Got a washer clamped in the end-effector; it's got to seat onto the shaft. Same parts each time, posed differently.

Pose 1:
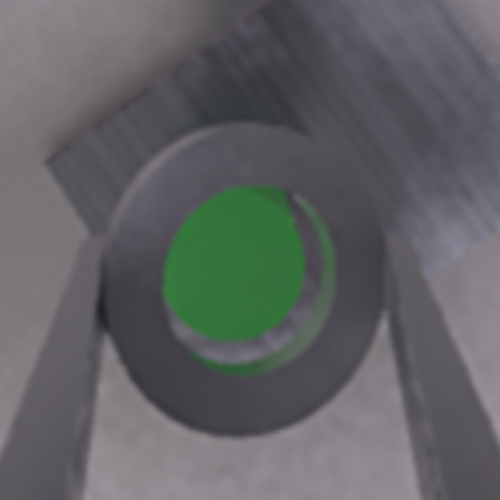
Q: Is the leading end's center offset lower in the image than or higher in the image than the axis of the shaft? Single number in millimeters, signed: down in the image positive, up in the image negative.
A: -5.4

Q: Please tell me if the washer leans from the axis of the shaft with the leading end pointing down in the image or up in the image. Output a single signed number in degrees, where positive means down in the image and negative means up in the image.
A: -1

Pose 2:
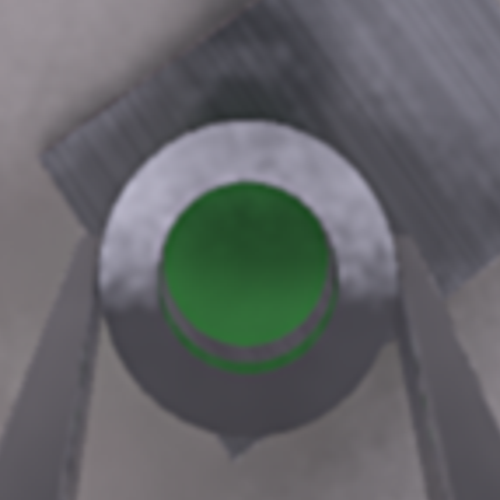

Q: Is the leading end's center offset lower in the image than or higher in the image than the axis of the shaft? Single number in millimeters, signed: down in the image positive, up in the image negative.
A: 0.0

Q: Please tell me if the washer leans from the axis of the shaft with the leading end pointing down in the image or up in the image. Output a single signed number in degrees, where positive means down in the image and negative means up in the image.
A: 0

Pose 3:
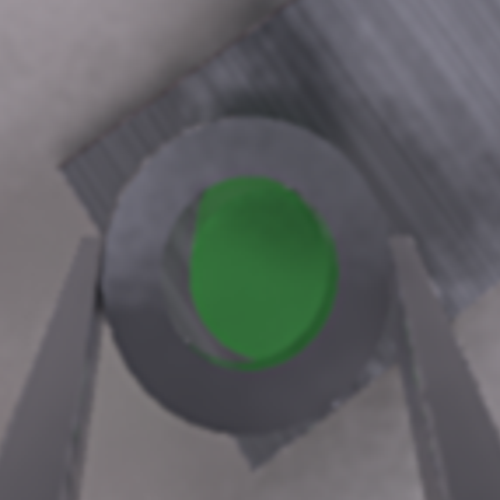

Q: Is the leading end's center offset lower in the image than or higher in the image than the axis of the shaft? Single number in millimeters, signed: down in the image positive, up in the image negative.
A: -2.7

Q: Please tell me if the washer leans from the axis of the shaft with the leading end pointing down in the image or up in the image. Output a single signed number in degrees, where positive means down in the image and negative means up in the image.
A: 4

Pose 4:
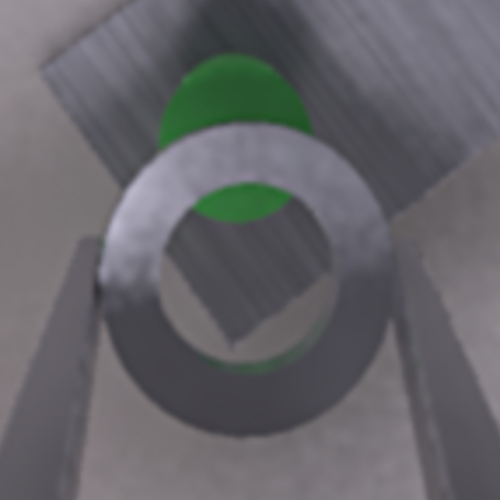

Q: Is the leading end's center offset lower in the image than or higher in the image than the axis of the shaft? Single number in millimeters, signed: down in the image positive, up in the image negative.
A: 14.7

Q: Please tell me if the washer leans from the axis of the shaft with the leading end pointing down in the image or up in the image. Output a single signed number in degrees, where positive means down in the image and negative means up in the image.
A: 0

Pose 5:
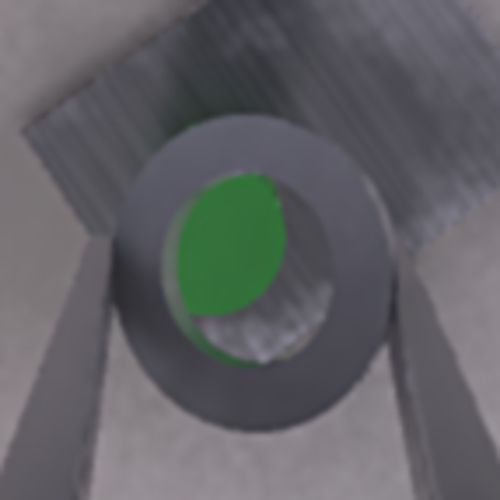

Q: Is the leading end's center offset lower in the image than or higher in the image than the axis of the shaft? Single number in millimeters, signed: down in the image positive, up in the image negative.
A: -0.9

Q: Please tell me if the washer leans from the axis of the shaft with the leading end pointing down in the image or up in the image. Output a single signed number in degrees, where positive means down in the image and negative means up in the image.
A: 9

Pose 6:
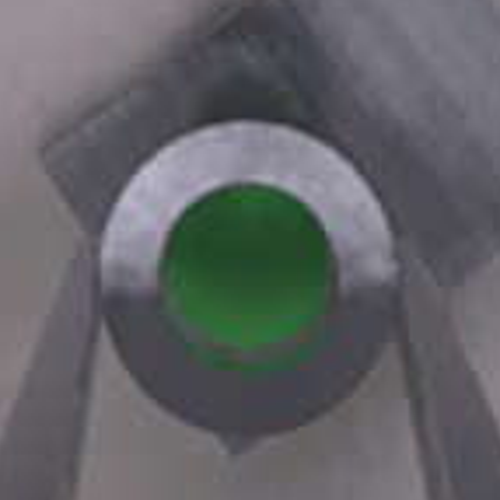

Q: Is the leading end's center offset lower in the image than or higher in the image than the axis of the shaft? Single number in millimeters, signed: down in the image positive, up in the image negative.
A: 0.0

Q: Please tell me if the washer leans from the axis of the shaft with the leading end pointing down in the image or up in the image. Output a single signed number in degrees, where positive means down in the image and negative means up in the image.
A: 0

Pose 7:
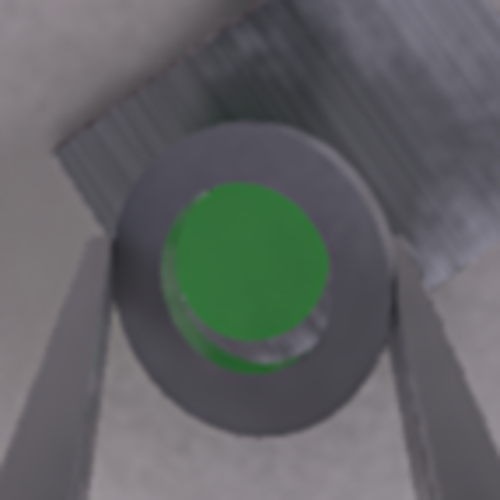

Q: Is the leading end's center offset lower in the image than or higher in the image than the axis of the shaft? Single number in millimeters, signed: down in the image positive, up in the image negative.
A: -2.8

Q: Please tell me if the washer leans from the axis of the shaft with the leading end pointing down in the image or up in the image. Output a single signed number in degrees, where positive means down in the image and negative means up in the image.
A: 1

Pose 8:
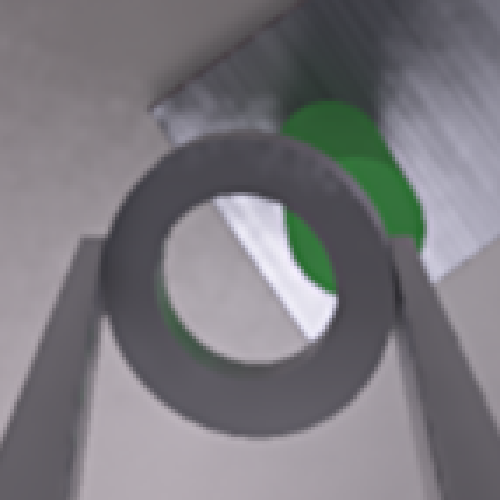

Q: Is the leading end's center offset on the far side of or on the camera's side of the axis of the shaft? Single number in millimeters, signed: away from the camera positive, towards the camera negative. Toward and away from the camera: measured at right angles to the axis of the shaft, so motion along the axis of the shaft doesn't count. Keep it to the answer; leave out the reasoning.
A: -8.6
